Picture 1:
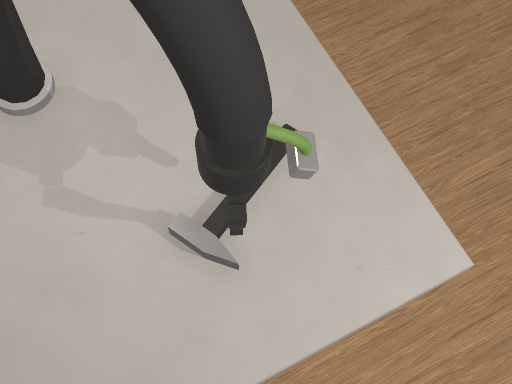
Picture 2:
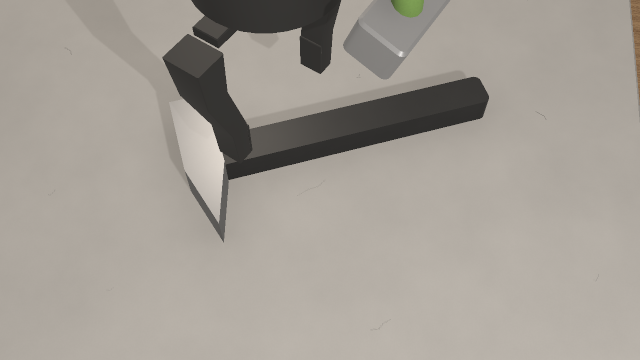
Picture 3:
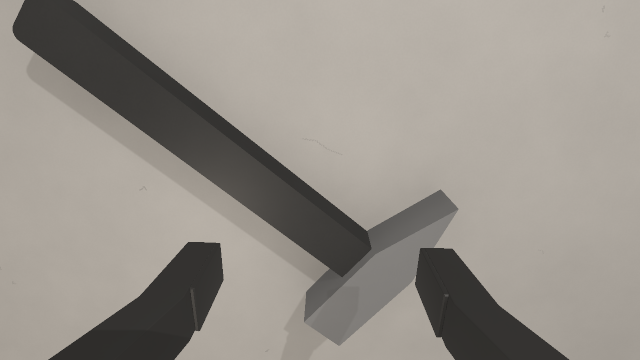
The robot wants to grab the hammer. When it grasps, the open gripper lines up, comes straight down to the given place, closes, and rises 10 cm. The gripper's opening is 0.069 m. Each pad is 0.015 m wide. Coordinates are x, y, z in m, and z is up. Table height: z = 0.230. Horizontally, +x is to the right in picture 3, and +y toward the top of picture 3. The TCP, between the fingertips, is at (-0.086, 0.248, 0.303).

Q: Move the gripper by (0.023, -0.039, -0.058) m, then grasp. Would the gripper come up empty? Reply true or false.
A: false
